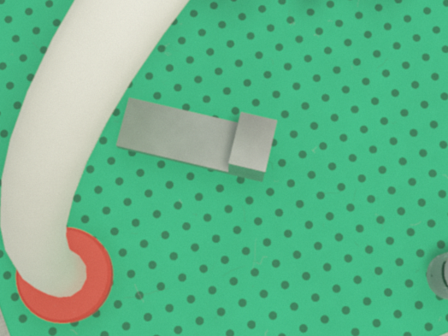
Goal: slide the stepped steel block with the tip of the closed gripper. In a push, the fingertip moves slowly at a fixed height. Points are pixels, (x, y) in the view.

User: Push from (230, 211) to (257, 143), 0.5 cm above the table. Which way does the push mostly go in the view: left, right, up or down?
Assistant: up

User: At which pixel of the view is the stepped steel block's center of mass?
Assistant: (221, 142)

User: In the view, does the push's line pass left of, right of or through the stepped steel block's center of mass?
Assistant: Right of it

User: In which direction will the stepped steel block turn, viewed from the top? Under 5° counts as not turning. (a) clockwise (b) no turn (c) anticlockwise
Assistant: c
